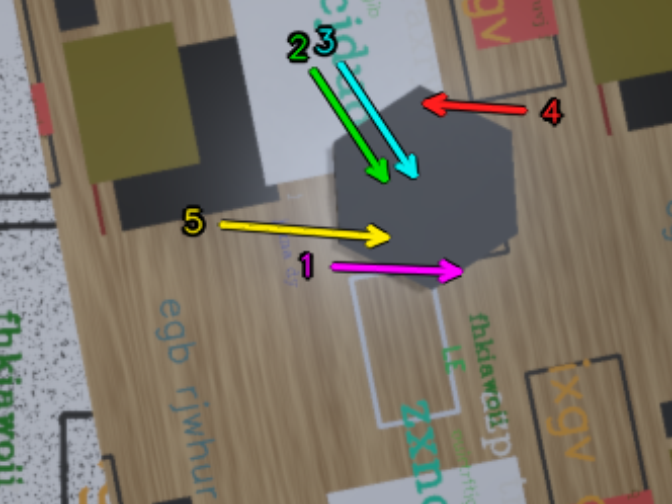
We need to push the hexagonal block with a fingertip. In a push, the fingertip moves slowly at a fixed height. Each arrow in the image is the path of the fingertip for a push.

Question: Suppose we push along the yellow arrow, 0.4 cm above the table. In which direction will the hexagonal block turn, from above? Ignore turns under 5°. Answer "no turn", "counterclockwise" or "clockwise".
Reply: counterclockwise
